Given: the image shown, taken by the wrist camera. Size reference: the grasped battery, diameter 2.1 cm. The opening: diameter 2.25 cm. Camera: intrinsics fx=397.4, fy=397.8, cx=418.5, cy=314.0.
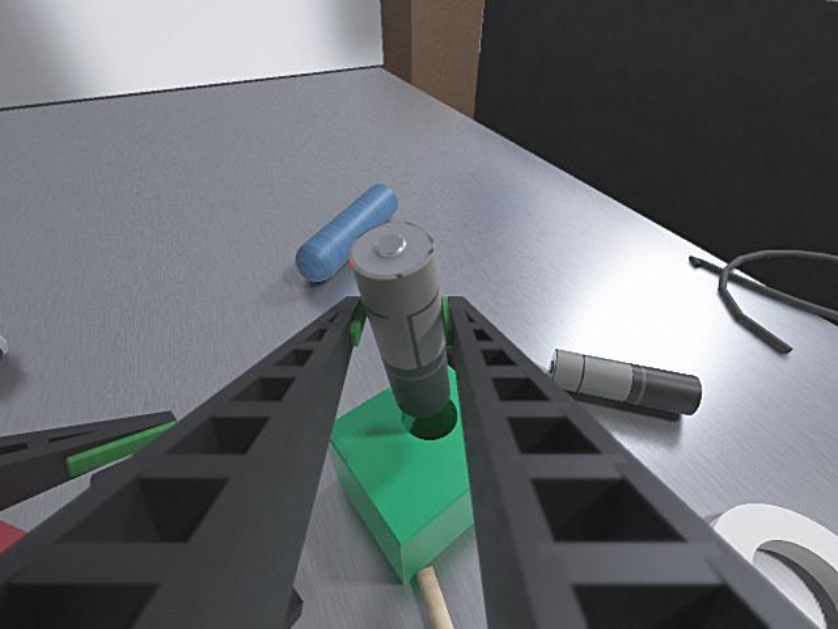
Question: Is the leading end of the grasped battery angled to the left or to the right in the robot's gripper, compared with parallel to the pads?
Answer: right
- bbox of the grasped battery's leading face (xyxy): [394, 368, 450, 418]
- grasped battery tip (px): (422, 392)
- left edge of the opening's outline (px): (400, 413)
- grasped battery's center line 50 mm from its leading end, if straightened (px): (423, 289)
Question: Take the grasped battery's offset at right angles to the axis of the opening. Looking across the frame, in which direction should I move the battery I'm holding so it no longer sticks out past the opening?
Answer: To the right.
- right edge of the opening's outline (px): (457, 415)
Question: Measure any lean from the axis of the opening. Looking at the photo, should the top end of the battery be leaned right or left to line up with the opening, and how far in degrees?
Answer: Right, 6°
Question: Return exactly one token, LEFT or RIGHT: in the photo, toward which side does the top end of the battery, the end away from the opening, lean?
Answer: LEFT
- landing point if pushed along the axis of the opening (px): (422, 412)
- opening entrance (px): (429, 414)
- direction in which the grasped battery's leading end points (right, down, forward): [0.11, 0.64, 0.76]
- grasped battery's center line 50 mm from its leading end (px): (402, 303)
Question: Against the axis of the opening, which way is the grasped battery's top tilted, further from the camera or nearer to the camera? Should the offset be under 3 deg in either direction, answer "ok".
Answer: nearer
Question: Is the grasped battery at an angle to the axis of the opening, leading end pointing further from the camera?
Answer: yes
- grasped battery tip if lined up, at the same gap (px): (429, 394)
